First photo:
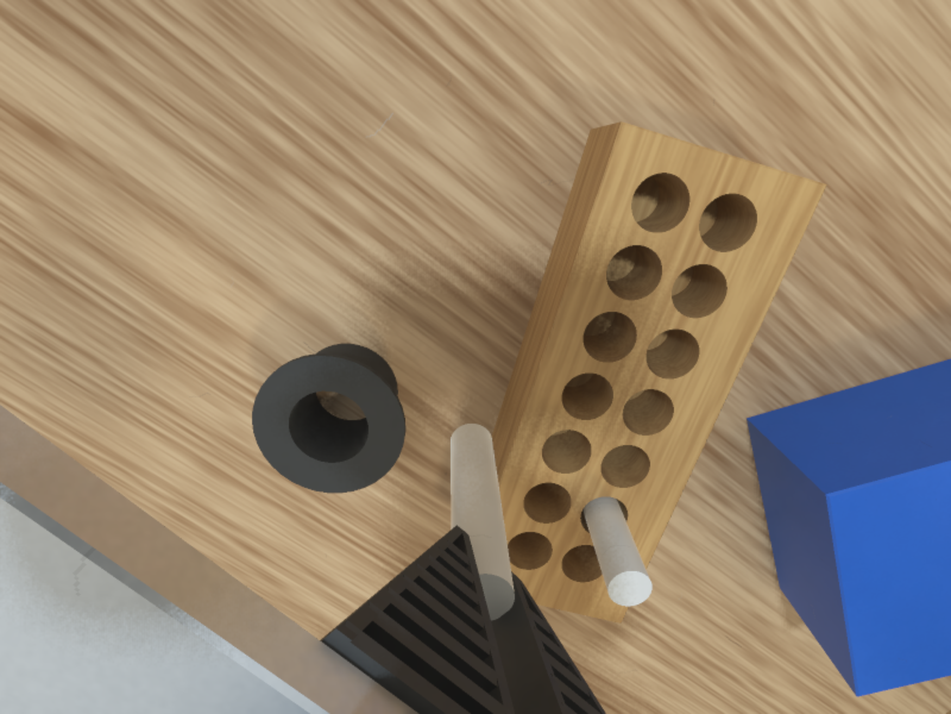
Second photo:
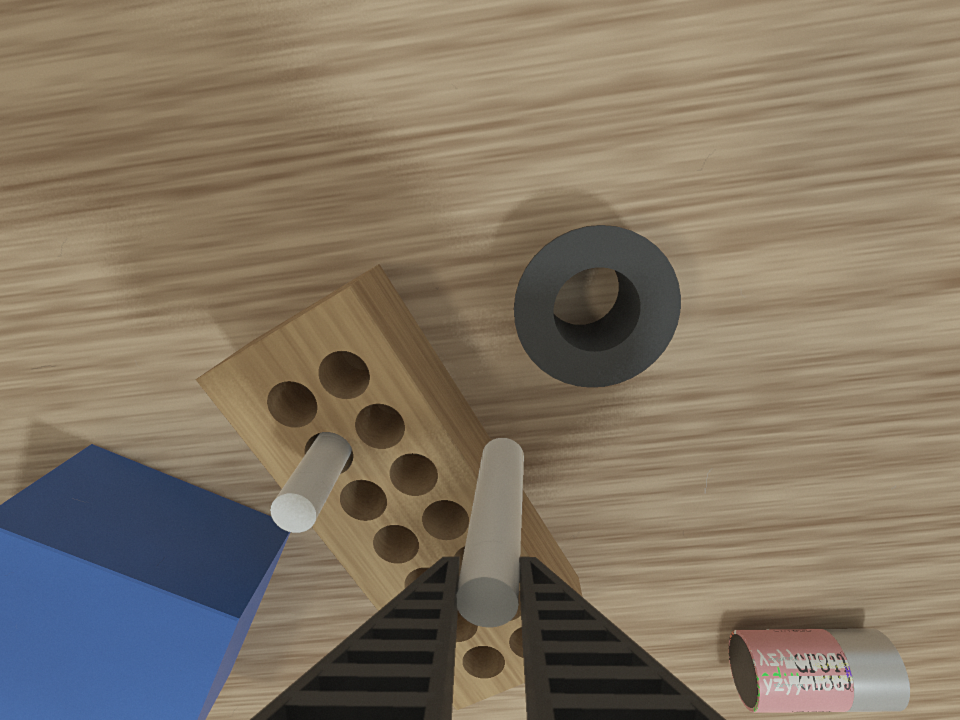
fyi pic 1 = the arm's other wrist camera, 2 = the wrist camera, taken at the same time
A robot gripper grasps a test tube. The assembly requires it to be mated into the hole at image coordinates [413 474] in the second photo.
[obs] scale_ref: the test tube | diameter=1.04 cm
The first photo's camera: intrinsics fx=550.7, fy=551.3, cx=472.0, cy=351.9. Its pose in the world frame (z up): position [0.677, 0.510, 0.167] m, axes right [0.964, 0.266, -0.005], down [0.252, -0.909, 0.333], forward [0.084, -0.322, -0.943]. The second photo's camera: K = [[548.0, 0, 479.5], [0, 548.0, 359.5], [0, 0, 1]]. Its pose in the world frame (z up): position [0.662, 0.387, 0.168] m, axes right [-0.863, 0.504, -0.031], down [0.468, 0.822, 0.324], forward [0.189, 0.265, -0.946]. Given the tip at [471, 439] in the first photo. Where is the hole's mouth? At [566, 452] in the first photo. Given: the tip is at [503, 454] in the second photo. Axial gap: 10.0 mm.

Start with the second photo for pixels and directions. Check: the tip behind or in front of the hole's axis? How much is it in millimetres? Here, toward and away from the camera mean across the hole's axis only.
15.5 mm in front
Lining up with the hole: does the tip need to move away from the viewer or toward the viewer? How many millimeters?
15.5 mm away
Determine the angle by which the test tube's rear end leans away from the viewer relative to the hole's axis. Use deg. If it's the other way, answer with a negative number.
0.7
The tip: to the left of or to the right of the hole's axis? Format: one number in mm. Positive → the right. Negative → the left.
22.6
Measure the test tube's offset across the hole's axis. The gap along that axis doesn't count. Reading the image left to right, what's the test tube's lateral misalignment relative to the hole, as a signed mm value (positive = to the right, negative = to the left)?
+22.6 mm
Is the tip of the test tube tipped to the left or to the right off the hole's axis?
Right
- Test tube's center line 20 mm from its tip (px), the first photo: [474, 488]
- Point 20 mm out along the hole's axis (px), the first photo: [579, 494]
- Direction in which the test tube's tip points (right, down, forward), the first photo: [-0.04, -0.37, 0.93]
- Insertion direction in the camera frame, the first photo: [0.00, -0.33, 0.94]
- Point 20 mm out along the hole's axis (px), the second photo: [401, 518]
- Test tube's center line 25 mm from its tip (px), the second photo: [496, 513]
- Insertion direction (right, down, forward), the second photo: [0.03, -0.32, 0.95]
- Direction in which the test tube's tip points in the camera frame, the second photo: [0.09, -0.33, 0.94]
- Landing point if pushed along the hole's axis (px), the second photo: [502, 436]
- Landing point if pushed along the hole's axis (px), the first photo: [471, 421]
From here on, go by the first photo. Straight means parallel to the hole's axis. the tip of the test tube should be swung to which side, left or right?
right
